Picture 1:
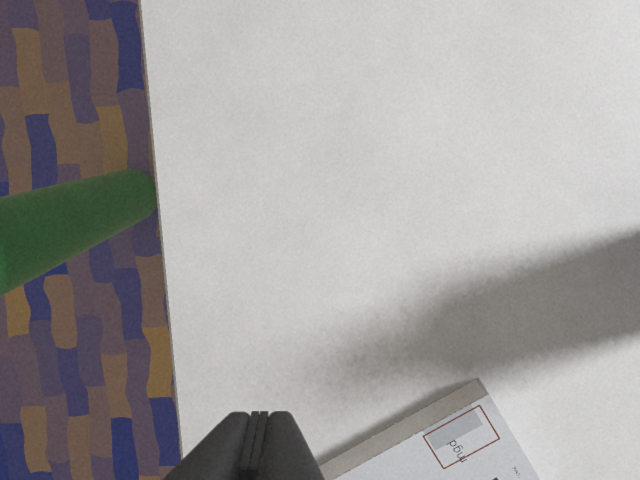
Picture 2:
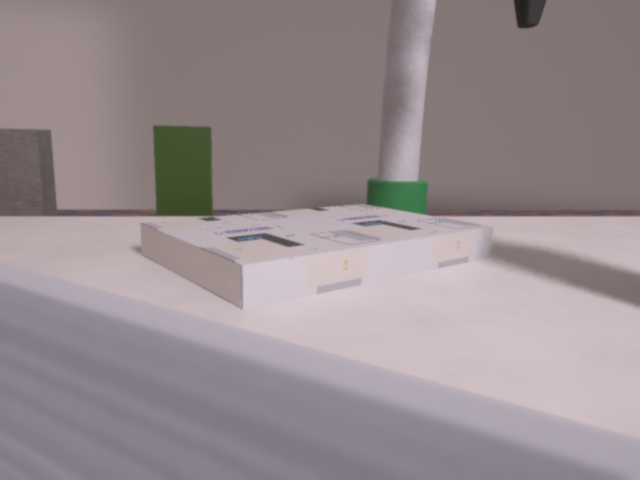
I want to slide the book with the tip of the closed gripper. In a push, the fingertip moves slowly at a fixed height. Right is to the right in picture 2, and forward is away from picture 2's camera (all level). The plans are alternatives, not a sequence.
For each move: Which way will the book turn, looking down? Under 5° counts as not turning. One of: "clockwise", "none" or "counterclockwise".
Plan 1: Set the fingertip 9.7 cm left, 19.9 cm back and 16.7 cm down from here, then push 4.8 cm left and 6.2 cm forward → counterclockwise
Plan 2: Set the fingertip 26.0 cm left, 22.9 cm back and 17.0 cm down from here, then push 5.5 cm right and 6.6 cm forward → none
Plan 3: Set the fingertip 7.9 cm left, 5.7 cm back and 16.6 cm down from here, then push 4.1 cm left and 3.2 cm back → none
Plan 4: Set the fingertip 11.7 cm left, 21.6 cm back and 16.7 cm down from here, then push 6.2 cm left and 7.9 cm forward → none
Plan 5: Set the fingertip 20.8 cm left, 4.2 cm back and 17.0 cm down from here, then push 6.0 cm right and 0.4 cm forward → clockwise
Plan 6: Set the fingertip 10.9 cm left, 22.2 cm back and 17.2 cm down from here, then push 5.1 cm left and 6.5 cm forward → none
